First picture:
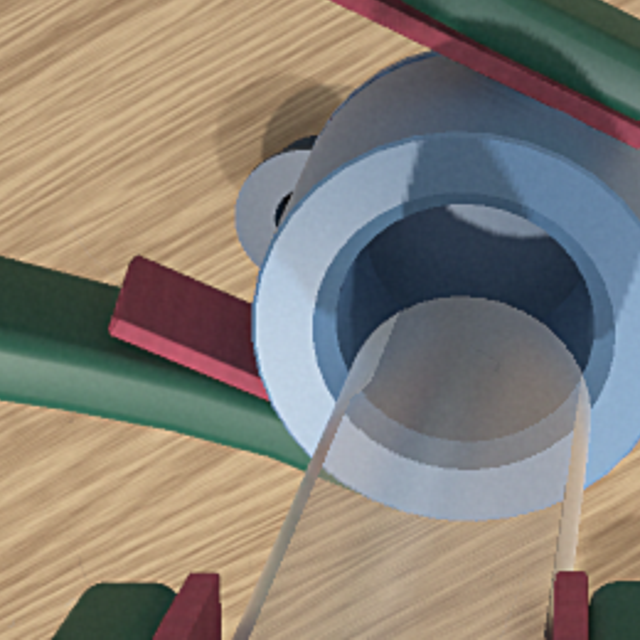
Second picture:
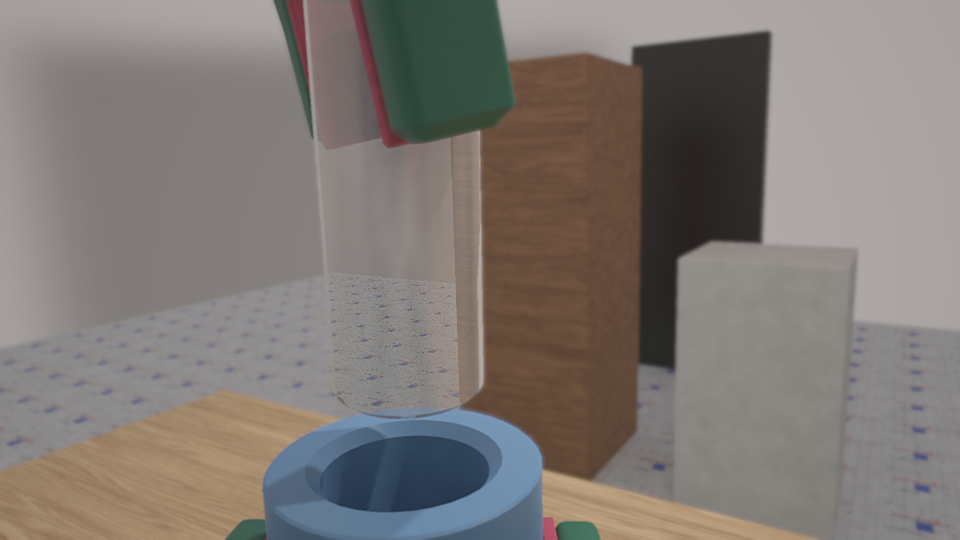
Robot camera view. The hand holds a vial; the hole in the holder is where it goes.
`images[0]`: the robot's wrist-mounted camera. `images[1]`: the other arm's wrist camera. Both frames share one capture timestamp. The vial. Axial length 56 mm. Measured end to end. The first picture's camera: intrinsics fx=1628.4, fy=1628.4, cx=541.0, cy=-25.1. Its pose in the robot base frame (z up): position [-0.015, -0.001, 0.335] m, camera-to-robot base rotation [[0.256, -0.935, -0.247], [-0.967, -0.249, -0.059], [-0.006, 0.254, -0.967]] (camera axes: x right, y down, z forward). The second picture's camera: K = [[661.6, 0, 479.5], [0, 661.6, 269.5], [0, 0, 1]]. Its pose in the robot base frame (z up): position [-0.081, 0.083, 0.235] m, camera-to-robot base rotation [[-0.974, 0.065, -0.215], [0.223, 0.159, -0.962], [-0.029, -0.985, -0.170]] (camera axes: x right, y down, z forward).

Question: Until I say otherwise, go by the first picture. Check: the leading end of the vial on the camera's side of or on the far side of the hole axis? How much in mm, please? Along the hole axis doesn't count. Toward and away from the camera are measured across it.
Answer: 1.5 mm to the far side
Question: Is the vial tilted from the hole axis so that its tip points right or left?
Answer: Right
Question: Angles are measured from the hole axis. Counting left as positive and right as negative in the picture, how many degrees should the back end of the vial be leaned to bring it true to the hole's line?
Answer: -4°
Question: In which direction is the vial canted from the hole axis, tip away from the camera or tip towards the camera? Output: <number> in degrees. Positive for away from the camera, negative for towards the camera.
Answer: 1
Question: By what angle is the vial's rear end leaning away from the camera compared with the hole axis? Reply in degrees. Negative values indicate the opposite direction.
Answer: -1
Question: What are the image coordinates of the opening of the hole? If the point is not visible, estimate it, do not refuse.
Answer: [463, 334]
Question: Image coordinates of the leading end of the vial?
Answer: [468, 406]
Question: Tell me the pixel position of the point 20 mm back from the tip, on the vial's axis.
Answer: [435, 527]
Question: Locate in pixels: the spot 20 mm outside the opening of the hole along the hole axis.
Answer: [448, 442]
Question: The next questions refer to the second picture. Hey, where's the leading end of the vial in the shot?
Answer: [409, 387]
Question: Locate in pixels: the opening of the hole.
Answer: [405, 459]
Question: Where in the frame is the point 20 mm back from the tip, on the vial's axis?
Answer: [403, 260]
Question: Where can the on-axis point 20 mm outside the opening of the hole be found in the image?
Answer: [398, 333]
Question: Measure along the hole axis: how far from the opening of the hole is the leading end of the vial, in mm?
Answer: 10.9 mm
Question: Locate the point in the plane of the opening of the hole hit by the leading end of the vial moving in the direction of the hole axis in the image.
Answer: [412, 453]
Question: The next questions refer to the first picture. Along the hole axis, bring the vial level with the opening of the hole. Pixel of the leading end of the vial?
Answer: [475, 350]
